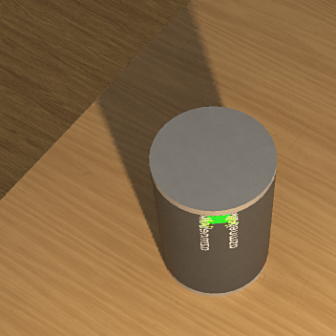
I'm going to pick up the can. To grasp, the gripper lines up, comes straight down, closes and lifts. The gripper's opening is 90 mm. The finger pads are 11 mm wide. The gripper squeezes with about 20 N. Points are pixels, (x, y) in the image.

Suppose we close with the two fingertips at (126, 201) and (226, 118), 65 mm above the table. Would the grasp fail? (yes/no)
yes
